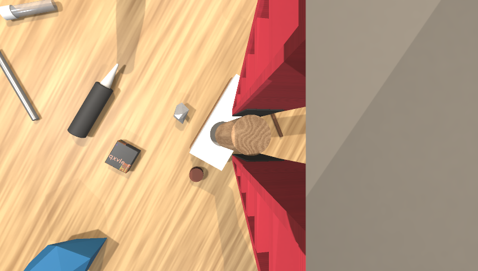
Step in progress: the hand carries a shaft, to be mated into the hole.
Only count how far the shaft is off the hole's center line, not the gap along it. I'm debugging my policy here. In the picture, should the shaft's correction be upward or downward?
Downward
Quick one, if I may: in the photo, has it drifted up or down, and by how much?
Up, 3 mm
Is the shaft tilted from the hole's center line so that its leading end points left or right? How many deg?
left, 3°
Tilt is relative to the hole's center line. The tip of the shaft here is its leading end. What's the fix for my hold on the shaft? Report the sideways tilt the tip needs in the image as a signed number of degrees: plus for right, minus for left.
3°
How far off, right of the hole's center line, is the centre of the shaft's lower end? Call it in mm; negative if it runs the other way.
1
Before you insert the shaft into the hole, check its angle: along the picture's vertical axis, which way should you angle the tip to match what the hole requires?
Up
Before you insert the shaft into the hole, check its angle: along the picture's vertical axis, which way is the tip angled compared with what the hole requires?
Down
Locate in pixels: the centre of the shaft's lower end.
(227, 135)
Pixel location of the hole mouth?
(222, 134)
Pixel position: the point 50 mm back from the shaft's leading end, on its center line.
(239, 135)
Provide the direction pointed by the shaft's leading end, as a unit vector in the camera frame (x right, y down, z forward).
[-0.19, 0.00, 0.98]
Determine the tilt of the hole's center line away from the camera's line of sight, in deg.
7°
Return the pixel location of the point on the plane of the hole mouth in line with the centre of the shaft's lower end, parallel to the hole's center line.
(223, 131)
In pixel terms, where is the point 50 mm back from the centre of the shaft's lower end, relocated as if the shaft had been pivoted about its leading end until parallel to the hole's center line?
(235, 141)
